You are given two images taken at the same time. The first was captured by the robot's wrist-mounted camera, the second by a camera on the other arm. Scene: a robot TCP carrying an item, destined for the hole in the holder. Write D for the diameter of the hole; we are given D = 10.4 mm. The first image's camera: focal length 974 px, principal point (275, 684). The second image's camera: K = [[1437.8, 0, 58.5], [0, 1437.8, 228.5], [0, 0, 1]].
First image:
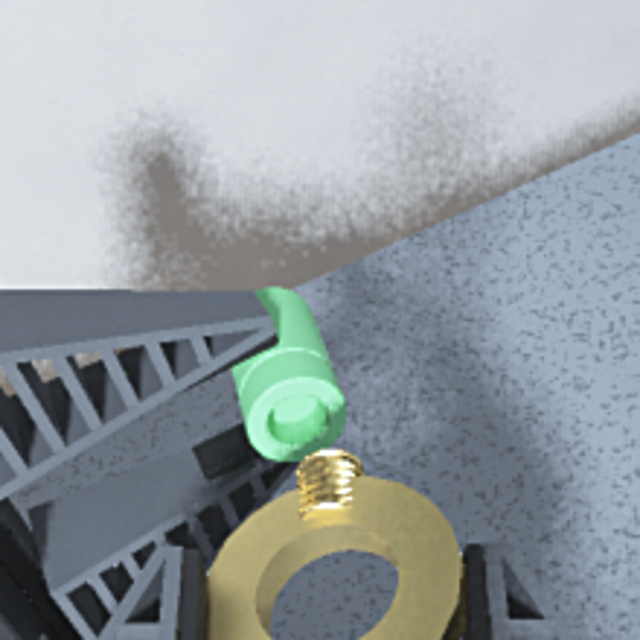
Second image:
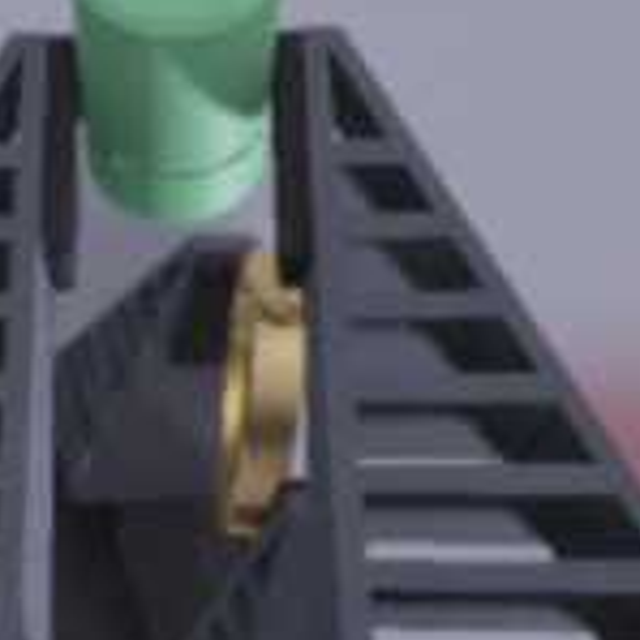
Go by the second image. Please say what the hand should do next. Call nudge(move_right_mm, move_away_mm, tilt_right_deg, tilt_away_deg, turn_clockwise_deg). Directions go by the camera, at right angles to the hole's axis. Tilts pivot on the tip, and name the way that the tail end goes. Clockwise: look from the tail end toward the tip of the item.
nudge(-12.9, -4.1, 5, 14, 0)
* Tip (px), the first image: (330, 471)
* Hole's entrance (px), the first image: (297, 422)
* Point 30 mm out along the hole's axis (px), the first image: (335, 542)
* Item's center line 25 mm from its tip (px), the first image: (331, 619)
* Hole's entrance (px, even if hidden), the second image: (173, 150)
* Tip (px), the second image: (285, 272)
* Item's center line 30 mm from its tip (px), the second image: (248, 429)
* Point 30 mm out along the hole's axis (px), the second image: (172, 297)
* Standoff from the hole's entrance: 29.2 mm
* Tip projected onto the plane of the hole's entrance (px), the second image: (306, 125)
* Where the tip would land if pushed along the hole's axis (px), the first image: (292, 354)
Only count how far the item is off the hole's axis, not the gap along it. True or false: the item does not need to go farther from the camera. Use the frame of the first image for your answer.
False
